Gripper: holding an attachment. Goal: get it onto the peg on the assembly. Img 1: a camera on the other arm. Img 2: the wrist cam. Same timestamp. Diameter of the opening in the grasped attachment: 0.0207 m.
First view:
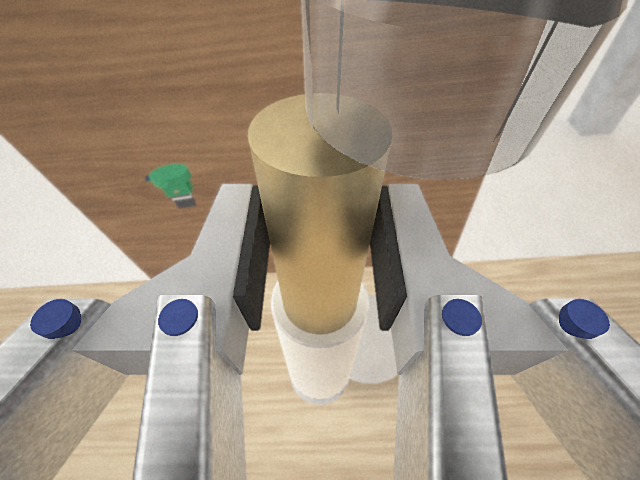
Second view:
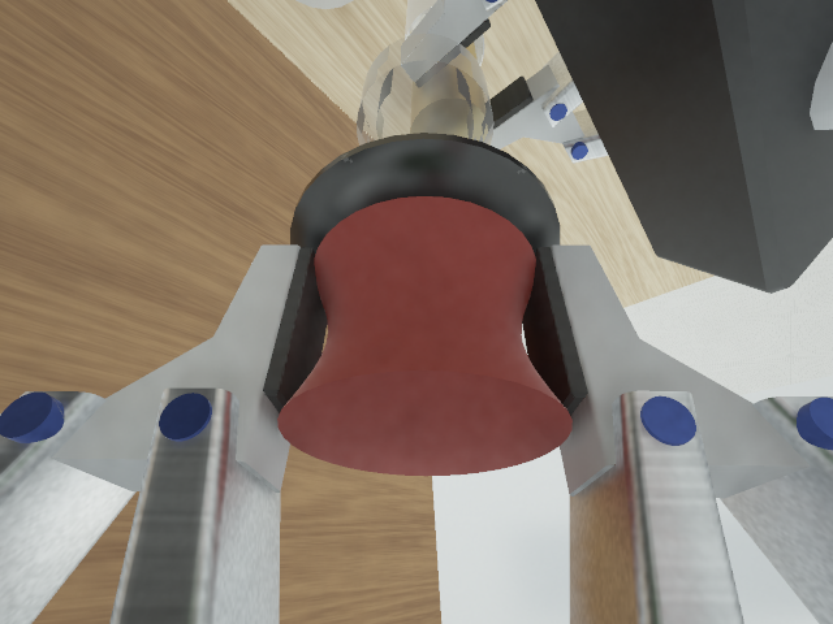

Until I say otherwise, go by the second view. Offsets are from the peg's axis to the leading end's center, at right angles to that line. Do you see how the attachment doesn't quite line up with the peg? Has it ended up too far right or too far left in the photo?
It's ended up too far left.
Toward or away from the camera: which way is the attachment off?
Toward the camera
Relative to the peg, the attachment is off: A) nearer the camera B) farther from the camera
A
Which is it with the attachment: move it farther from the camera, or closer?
Move it farther from the camera, 11.2 mm.
